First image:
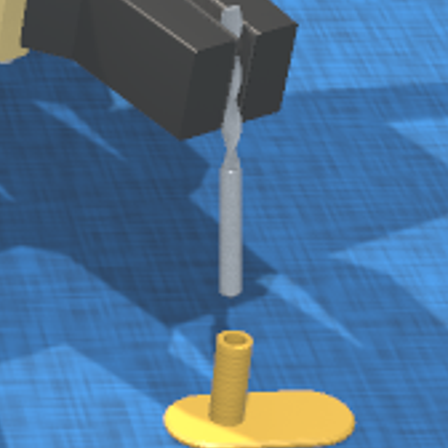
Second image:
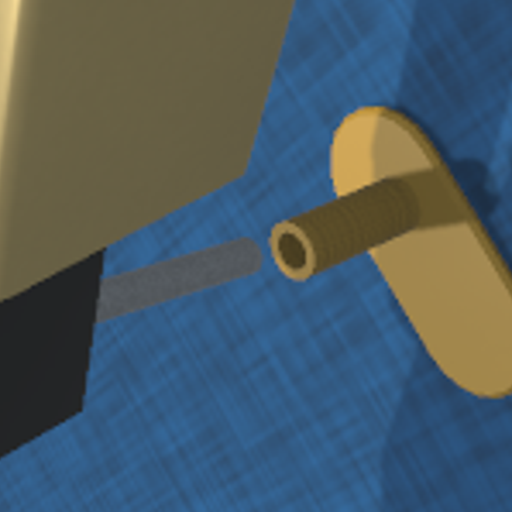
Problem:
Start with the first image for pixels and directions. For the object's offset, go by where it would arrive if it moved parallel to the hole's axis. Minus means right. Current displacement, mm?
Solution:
2 mm
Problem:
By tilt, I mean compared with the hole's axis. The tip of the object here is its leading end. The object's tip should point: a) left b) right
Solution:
a
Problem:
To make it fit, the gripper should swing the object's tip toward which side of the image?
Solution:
Left
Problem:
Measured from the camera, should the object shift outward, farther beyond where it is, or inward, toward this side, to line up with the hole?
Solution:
Inward
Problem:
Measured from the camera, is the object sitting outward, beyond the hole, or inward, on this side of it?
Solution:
Outward
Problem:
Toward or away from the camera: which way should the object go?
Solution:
Toward the camera
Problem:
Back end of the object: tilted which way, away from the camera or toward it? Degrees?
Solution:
Away from the camera, 6°
